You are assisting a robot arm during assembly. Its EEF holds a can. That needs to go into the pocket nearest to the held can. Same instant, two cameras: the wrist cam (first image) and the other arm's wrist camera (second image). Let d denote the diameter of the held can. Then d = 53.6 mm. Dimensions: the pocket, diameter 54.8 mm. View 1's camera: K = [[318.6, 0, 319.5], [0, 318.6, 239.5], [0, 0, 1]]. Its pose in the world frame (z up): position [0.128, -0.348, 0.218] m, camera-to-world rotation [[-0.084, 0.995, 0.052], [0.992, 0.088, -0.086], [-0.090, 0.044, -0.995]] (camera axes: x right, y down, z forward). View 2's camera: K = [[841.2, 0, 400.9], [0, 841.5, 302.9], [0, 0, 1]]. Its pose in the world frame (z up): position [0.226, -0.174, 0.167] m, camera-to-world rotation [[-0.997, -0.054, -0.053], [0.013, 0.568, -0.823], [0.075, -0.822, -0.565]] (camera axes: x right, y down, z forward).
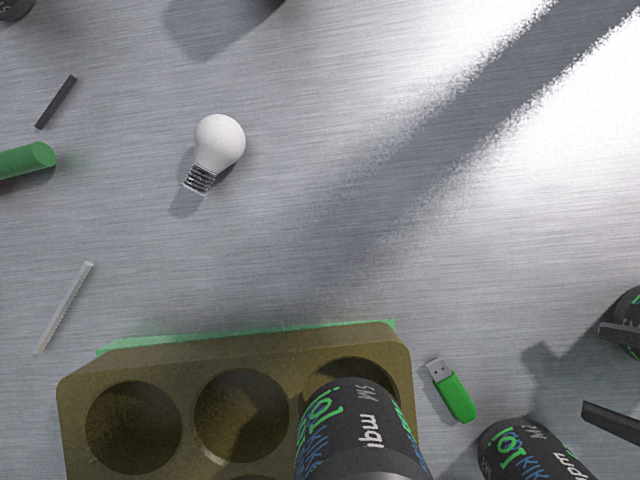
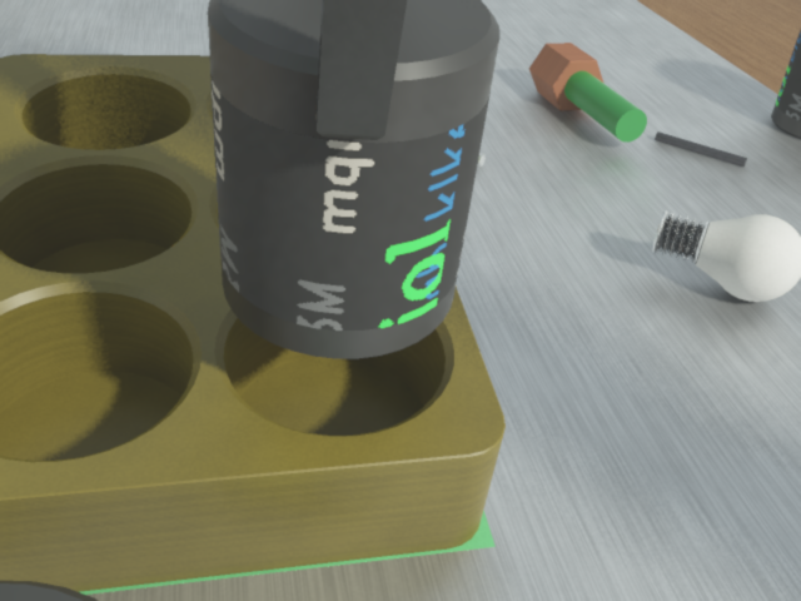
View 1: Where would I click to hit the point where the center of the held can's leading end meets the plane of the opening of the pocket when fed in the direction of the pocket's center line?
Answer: (347, 407)

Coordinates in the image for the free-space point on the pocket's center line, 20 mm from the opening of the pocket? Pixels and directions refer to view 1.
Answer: (353, 428)

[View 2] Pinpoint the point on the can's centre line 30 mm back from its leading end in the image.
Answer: (346, 174)

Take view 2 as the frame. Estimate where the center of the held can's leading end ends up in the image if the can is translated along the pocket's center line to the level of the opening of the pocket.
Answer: (335, 340)

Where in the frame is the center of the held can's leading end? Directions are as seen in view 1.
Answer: (350, 426)

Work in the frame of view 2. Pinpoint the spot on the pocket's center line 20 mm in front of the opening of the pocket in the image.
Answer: (340, 282)

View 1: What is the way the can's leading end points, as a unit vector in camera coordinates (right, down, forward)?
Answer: [-0.02, -0.03, 1.00]

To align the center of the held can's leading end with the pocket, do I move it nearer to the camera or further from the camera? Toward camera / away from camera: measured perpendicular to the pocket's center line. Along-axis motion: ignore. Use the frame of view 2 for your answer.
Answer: nearer

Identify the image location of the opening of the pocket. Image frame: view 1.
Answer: (349, 406)

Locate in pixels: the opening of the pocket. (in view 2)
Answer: (336, 344)

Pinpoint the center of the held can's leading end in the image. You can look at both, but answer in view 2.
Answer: (339, 284)

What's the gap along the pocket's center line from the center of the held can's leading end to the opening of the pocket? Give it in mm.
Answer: 18.2 mm
